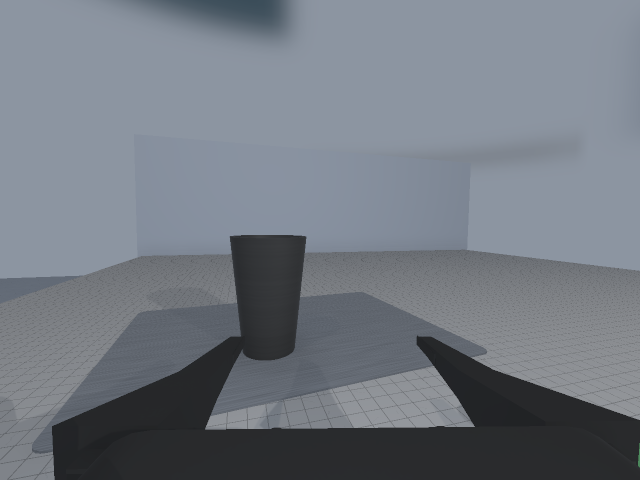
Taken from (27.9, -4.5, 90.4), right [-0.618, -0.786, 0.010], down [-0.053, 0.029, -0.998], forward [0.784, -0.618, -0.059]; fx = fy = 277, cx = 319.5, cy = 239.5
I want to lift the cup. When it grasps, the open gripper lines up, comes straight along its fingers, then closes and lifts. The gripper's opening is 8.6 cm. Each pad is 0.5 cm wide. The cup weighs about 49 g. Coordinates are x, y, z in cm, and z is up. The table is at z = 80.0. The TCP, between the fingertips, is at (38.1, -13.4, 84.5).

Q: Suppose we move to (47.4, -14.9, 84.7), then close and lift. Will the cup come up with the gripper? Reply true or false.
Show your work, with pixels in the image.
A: Open fingertips: (216, 294) and (325, 294)
Their height above the table: 4.7 cm
Way in: clear.
The fingers overlap it by 1.9 cm from their tips.
Width at the pads: 4.8 cm
Once gripped, the pads press on it about 20° from head-on.
Weight: about 49 g
Center of mass: (269, 294)
The pads can hold that.
Answer: true

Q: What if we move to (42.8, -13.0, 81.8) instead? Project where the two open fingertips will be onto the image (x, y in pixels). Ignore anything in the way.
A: (210, 359) and (346, 358)

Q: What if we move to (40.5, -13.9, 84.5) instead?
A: (237, 324) and (386, 324)

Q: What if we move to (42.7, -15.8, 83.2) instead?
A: (251, 327) and (376, 327)

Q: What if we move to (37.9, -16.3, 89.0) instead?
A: (298, 247) and (453, 248)
